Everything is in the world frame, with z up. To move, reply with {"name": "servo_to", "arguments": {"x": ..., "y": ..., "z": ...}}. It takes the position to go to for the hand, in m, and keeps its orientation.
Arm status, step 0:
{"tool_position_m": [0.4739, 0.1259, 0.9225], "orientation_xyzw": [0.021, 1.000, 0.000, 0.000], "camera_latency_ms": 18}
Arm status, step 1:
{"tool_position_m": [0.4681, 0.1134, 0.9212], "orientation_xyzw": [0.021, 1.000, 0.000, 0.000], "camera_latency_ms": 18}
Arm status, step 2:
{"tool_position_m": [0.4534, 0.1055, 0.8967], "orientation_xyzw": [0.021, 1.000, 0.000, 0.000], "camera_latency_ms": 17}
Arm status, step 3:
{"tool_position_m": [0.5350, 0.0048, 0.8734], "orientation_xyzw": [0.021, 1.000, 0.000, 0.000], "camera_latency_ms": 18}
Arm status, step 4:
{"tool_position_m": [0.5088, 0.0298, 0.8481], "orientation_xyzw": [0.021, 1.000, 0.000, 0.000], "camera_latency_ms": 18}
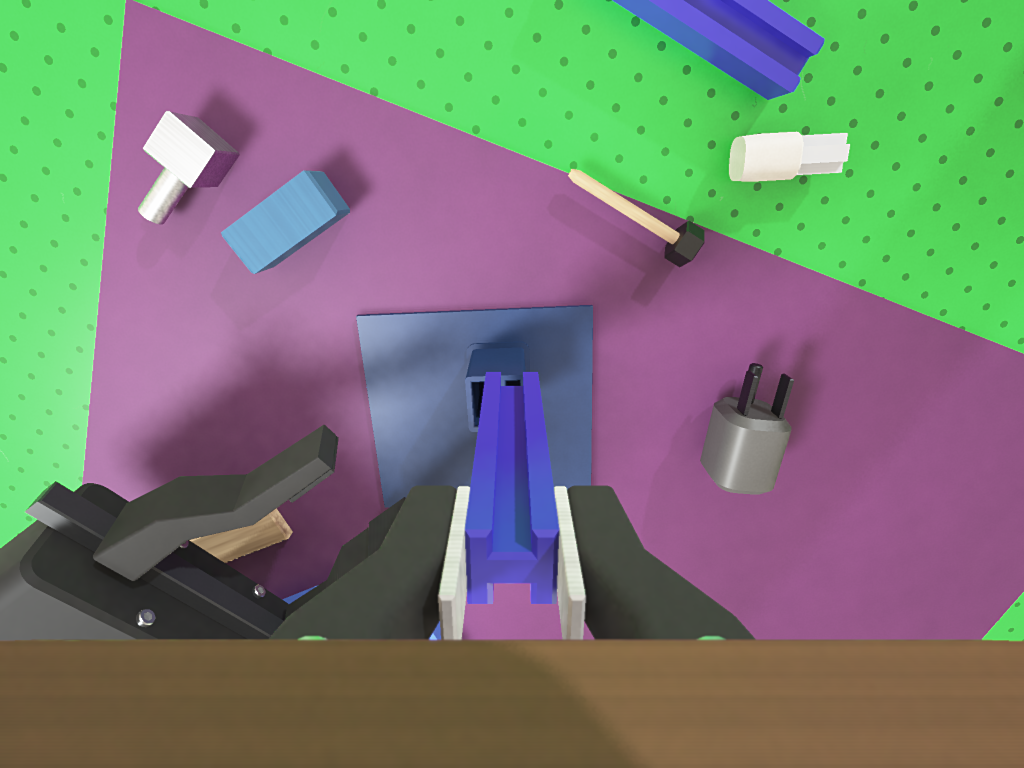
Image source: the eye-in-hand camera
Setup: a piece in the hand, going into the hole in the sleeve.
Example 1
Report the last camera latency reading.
18 ms
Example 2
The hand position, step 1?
[0.4681, 0.1134, 0.9212]
